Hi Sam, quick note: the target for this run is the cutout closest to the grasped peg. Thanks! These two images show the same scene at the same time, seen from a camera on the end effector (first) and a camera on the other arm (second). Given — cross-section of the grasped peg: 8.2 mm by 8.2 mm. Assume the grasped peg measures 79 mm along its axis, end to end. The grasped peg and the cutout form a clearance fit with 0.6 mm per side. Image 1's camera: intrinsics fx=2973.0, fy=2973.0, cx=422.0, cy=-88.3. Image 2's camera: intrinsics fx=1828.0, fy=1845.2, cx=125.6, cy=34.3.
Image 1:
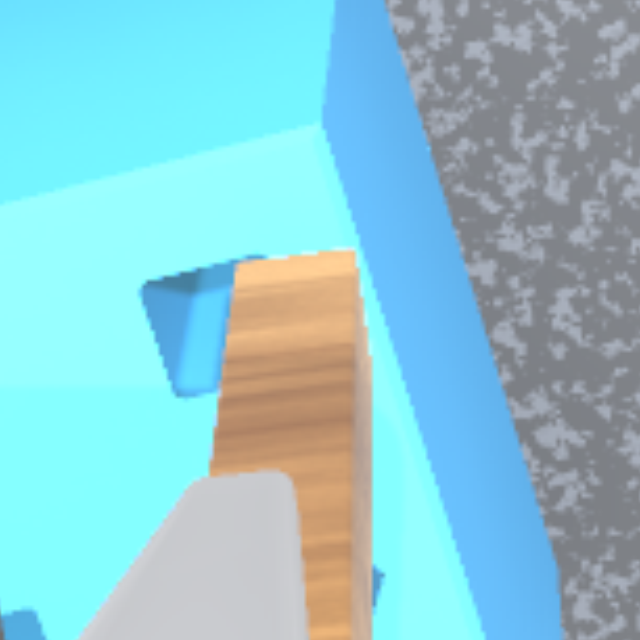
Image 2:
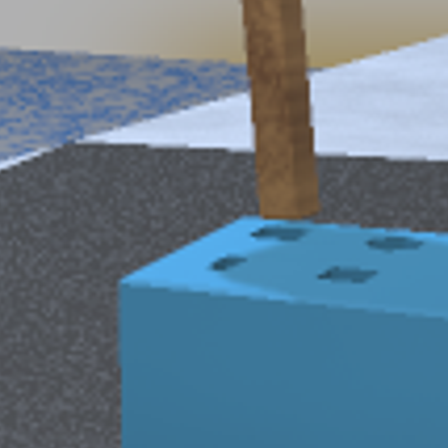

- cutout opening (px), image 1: (220, 326)
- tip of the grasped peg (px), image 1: (303, 310)
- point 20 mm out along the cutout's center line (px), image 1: (195, 471)
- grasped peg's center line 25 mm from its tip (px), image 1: (295, 450)
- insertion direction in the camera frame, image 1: [0.01, -0.32, 0.95]
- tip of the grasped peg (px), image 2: (290, 216)
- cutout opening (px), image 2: (280, 233)
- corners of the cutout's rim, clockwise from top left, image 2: (245, 236), (266, 225), (313, 230), (294, 241)
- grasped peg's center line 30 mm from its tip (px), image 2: (276, 52)
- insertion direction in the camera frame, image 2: [0.02, 0.99, 0.12]
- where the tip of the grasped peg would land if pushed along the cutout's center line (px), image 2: (290, 226)
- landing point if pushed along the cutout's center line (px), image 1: (305, 299)

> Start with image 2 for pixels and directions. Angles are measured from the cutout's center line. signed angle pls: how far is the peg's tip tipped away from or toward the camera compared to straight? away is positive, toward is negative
-6°

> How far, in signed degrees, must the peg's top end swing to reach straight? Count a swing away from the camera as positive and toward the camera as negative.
-6°

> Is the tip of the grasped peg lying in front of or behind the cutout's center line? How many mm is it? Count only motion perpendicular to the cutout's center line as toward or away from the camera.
behind, 5.9 mm

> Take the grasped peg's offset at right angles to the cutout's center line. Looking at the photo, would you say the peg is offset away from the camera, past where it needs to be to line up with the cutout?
Yes

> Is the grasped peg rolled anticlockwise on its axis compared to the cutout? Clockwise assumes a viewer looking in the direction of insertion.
no

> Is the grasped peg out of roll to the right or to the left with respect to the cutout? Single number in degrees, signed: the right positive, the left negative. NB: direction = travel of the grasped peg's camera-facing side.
-8

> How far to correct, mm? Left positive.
1.9 mm

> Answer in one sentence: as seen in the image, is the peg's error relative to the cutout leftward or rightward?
Its error is rightward.

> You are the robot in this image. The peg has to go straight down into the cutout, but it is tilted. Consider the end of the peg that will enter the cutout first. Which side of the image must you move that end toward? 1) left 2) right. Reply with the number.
1
